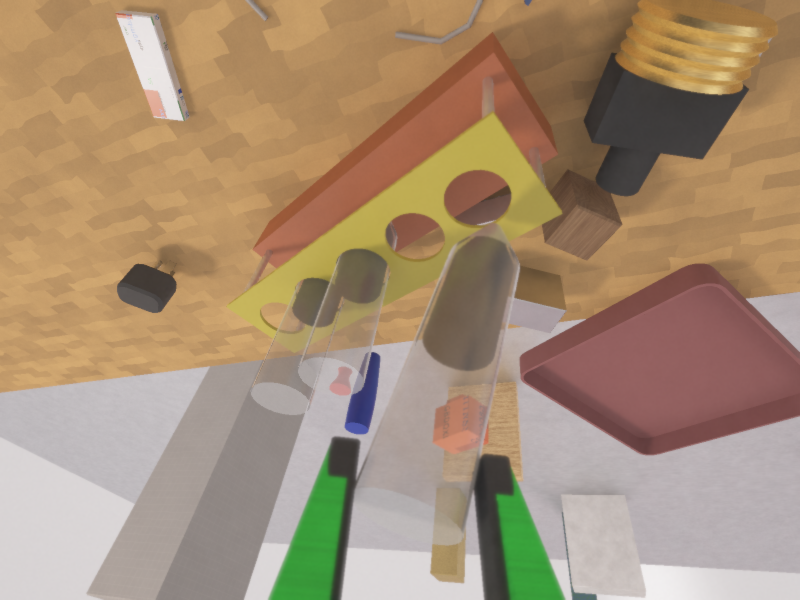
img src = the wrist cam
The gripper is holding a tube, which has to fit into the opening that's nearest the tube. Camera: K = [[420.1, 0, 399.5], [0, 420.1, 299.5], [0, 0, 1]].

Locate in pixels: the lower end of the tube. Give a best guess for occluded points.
(493, 230)
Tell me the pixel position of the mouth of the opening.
(477, 200)
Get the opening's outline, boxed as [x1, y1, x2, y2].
[443, 169, 511, 228]
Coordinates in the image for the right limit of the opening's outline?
(511, 198)
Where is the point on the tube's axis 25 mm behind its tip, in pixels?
(482, 265)
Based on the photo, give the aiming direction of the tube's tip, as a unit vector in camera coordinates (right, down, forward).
[0.32, -0.67, 0.67]
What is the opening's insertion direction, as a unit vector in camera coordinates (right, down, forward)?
[0.14, -0.71, 0.69]
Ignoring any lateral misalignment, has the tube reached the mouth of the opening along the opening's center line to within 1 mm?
no
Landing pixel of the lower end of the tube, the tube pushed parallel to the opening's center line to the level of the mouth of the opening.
(493, 218)
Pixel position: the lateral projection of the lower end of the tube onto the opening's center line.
(476, 211)
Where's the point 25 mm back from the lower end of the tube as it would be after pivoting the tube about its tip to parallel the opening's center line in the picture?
(495, 268)
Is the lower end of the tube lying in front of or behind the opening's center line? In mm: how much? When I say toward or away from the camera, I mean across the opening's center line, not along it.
9.6 mm behind
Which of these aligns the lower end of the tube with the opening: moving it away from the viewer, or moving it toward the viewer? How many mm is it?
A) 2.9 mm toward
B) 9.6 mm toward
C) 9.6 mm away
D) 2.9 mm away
B
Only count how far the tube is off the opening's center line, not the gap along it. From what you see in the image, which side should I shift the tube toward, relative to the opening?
The left
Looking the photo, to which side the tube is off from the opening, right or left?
Right
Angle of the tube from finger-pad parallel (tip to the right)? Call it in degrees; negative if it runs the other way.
15.8
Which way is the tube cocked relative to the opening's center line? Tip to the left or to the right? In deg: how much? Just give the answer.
10.6 degrees right
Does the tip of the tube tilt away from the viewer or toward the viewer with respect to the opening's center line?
away
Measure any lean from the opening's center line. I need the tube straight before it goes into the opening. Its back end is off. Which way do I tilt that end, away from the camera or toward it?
Away from the camera.
